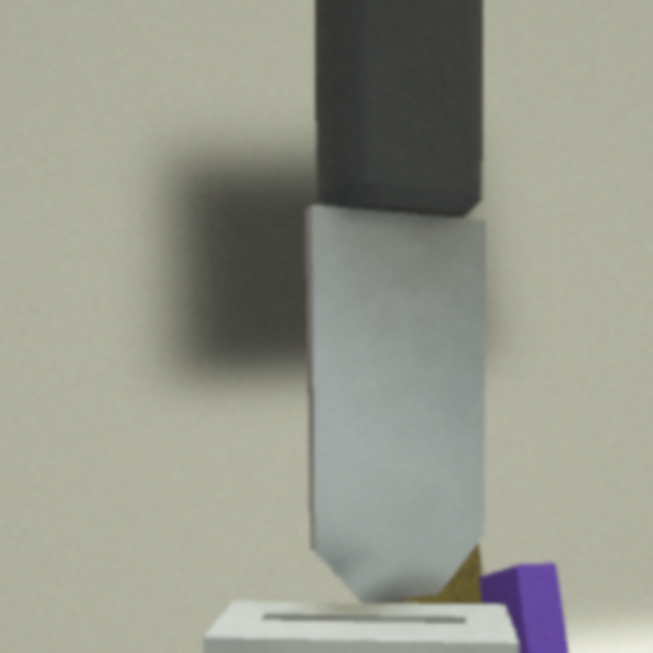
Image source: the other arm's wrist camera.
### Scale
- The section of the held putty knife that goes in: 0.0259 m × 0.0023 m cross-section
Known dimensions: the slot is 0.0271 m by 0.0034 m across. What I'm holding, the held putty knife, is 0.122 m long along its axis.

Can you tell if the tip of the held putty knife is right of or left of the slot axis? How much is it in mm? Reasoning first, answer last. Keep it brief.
Tip at (400, 597), slot at (363, 618)
Gap along the axis ≈ 1.4 mm
Pushed straight in, it lands at (400, 607)
Its miss has a component of 37.2 px right
Scale that way ≈ 7.35 px/mm
Offset = 37.2 / 7.35 = 5.1 mm
Answer: Right, 5.1 mm
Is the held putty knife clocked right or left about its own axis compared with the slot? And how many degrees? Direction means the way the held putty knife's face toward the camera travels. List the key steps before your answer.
Across its tip, its midline runs from (362, 602) to (436, 593)
Matched to the slot, that would run from (358, 597) to (442, 598)
So it's rolled about 28° right
Answer: Right, 28°
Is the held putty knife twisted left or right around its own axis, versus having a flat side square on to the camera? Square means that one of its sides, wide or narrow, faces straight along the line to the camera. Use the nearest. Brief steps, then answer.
Across its tip, its midline runs from (362, 602) to (436, 593)
Square to the camera, that would run from (358, 597) to (442, 598)
So it's rolled about 27° right
Answer: Right
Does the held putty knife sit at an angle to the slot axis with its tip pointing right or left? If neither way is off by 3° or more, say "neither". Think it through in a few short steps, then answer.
Tip at (400, 597)
50 mm back along its center line: (399, 232)
If it were straight, that would be at (399, 232)
The difference has a component of 0.0 px left
At about 7.44 px/mm, that's 0.0 / 7.44 = 0.0 mm
Its tail end leans asin(0.0 / 50) = 0° that way
Answer: neither
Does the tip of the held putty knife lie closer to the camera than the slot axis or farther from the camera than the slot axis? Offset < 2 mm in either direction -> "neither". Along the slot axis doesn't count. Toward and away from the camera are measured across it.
Farther
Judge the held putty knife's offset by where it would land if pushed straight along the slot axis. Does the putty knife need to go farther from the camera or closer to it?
Closer to the camera, by 5.1 mm.
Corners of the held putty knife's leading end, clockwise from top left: (360, 601), (434, 592), (438, 594), (363, 603)
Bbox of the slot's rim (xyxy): [259, 613, 466, 624]
